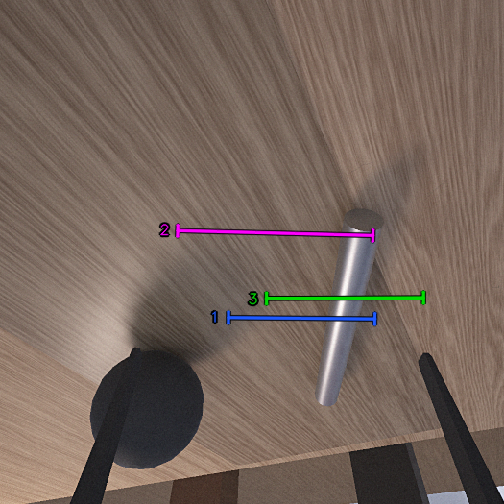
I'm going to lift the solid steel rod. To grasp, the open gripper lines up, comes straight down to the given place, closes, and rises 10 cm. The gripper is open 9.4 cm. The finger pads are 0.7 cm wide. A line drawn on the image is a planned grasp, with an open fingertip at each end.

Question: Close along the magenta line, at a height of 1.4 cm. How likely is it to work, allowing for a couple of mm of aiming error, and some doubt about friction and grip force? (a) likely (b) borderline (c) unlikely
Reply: c
